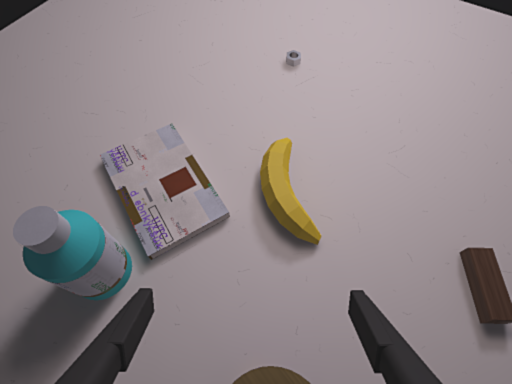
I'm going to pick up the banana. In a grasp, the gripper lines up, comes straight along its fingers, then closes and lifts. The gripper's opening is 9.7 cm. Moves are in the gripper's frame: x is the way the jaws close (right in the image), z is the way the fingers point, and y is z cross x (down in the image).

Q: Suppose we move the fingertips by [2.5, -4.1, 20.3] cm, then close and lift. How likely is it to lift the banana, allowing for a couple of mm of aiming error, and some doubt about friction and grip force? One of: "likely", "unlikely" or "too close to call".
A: too close to call

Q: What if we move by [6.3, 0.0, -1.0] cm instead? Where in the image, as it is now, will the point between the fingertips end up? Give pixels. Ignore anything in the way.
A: [384, 314]

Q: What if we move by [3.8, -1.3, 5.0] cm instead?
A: [311, 236]

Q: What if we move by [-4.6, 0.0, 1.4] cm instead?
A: [166, 284]

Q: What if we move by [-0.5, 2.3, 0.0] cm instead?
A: [242, 339]

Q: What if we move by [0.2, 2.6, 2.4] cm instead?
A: [254, 315]

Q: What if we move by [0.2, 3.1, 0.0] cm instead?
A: [255, 351]

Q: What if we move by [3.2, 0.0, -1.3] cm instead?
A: [320, 318]

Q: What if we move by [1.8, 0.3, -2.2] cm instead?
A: [293, 338]
